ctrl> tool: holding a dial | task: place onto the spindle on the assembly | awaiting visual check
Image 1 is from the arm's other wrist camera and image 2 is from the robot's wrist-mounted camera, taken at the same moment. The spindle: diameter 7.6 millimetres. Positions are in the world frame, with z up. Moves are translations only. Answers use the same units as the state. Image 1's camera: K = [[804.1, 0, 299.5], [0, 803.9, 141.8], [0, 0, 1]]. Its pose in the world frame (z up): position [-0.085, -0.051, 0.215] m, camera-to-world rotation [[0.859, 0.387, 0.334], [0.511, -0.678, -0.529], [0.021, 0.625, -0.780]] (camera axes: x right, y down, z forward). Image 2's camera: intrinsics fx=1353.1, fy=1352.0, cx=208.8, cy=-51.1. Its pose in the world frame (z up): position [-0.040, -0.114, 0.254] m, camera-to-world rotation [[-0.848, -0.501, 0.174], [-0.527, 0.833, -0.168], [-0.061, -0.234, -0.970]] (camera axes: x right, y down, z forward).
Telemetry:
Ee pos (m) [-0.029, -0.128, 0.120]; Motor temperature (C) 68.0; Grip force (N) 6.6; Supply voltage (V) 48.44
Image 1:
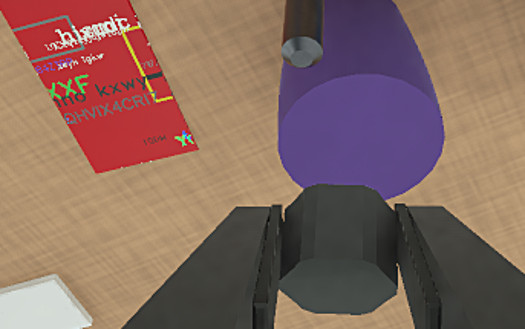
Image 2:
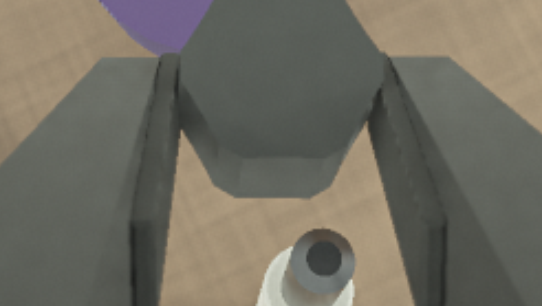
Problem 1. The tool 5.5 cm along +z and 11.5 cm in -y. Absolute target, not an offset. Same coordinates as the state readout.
[-0.029, -0.243, 0.175]
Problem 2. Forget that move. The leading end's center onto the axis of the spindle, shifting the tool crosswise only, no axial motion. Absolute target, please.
[-0.040, -0.124, 0.121]
